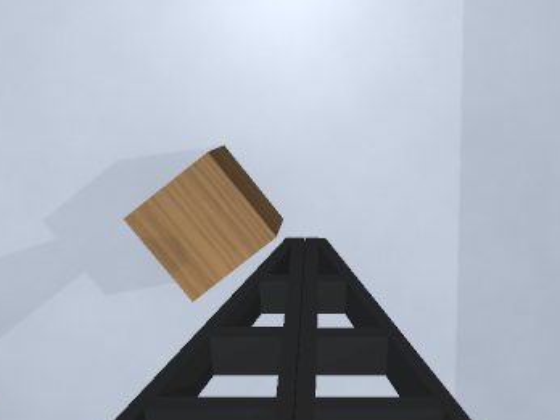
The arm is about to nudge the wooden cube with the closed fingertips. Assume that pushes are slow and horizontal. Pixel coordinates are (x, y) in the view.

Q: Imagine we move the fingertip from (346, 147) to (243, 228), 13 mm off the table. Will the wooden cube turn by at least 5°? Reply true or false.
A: true
